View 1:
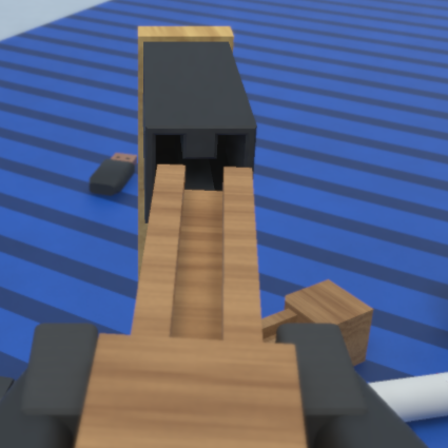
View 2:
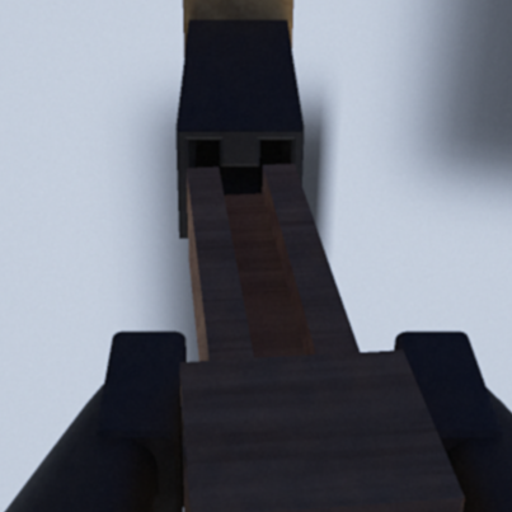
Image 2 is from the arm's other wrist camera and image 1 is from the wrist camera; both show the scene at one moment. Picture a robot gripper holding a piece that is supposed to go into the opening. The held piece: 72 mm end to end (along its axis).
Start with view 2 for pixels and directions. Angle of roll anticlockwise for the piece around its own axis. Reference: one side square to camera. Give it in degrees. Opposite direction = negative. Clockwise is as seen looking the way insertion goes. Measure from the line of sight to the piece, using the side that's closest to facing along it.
-11
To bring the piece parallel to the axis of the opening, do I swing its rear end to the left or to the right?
Left
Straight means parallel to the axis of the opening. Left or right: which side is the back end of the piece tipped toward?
Right
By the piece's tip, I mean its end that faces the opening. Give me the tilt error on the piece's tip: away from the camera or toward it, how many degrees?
Away from the camera, 2°
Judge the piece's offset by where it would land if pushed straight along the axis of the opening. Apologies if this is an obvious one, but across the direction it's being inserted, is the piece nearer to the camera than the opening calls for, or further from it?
nearer
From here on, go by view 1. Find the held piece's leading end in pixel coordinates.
(202, 207)
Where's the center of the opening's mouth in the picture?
(199, 177)
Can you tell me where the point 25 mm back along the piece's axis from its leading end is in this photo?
(198, 290)
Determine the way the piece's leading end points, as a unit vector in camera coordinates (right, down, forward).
[0.09, -0.49, 0.86]
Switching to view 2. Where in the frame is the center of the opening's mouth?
(239, 186)
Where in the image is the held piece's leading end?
(240, 214)
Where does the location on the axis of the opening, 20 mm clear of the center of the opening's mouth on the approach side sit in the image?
(240, 253)
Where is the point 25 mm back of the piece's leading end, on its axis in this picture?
(260, 306)
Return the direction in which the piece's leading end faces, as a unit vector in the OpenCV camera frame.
[-0.09, -0.46, 0.88]
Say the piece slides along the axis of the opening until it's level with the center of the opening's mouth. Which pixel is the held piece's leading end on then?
(240, 181)
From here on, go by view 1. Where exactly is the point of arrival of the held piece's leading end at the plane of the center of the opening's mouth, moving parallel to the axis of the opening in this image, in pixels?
(198, 181)
